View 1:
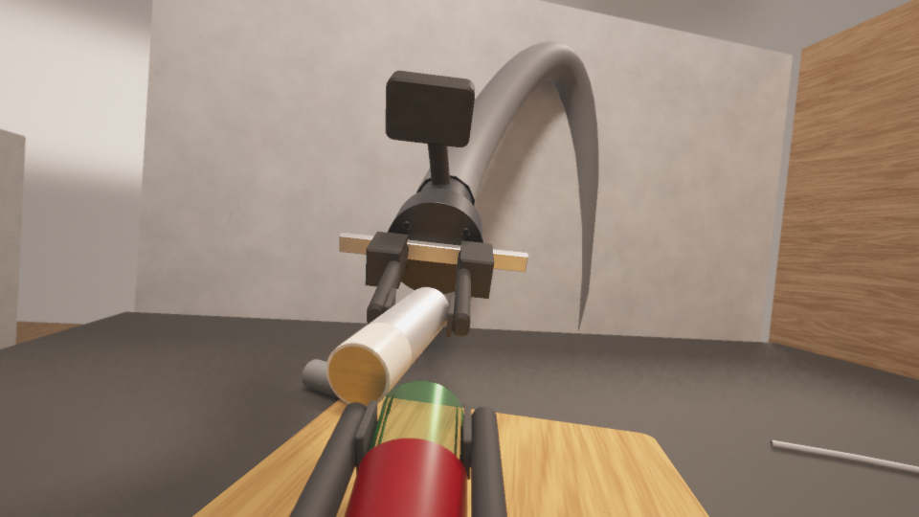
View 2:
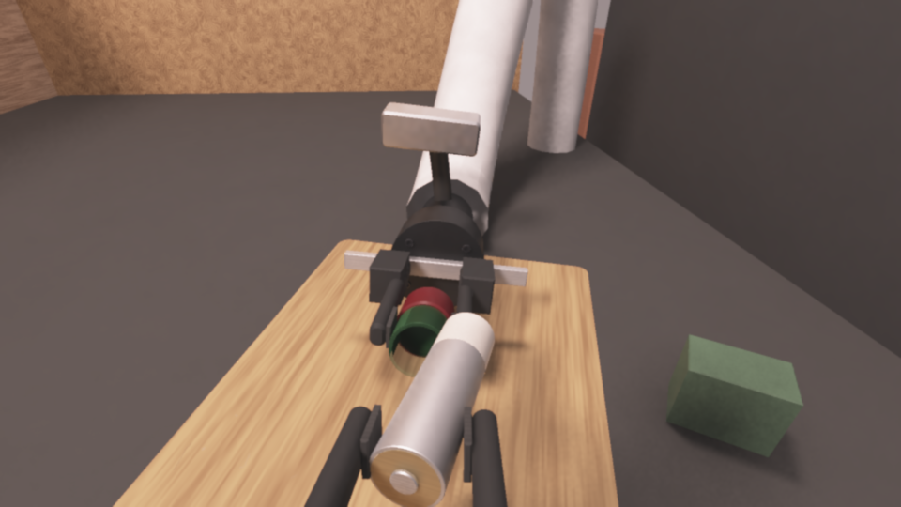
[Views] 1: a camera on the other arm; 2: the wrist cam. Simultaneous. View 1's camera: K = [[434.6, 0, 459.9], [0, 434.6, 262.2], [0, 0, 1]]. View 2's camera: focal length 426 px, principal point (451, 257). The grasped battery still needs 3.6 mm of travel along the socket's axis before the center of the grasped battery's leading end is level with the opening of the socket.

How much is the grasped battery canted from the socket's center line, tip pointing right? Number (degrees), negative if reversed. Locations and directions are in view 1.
-15
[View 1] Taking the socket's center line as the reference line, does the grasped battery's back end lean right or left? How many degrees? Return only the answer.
right, 15°
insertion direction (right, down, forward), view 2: [0.04, -0.20, 0.98]
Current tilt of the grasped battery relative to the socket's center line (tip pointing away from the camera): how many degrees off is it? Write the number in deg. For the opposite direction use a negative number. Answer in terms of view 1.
-8
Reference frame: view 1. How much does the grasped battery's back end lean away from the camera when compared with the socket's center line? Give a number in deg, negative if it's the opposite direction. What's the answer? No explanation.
8
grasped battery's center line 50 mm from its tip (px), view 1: (413, 323)
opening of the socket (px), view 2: (417, 350)
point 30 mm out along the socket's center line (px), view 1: (431, 356)
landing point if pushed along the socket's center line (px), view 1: (353, 383)
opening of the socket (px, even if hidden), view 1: (422, 413)
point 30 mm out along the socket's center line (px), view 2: (408, 386)
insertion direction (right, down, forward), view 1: [-0.02, 0.38, -0.92]
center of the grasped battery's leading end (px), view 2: (468, 335)
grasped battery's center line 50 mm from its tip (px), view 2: (429, 423)
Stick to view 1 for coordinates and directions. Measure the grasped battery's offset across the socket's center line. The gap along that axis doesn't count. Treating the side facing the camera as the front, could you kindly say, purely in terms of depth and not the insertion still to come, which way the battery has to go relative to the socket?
Toward the back
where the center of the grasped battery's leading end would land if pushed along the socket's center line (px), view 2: (468, 332)
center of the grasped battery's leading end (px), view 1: (356, 375)
